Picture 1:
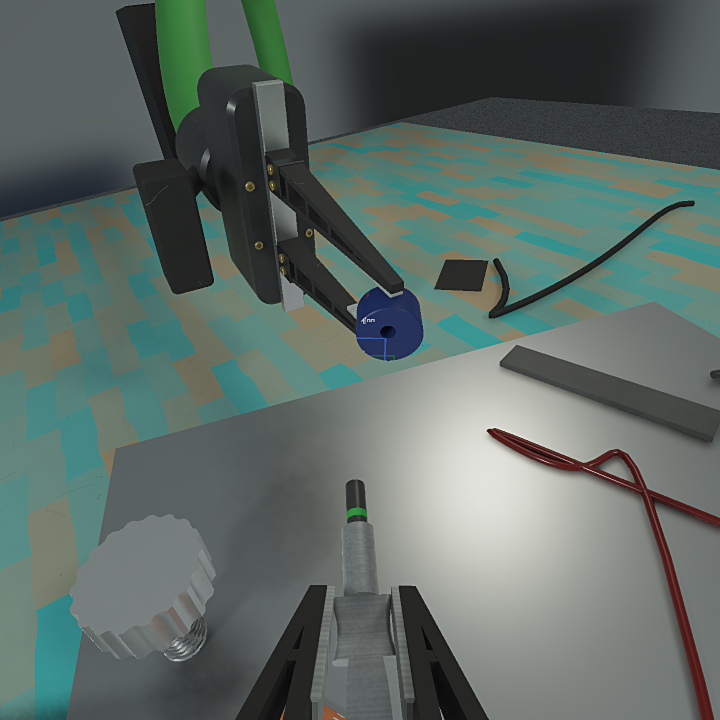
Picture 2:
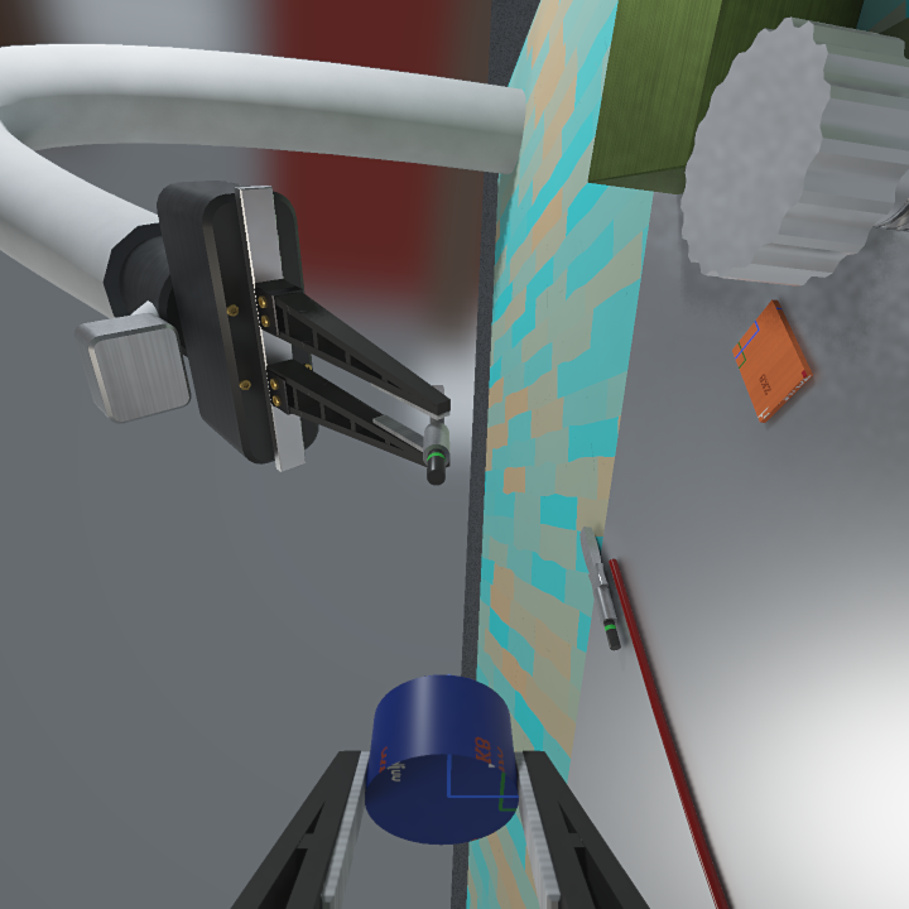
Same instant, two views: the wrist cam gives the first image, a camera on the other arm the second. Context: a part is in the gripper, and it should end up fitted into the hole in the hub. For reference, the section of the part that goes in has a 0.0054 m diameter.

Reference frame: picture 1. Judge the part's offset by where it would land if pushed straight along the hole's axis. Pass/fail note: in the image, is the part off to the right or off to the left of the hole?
Off to the left
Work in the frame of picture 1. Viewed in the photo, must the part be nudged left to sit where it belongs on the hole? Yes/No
No
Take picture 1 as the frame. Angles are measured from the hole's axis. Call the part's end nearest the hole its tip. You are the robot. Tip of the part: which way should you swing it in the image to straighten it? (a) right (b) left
a
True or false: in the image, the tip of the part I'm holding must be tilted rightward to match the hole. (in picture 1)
True
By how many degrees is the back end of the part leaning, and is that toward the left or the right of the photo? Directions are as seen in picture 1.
4°, toward the right.
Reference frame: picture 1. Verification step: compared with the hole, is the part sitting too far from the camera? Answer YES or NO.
NO
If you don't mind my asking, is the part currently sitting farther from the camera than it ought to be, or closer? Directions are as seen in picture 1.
closer
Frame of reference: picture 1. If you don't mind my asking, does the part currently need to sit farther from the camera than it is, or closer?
farther
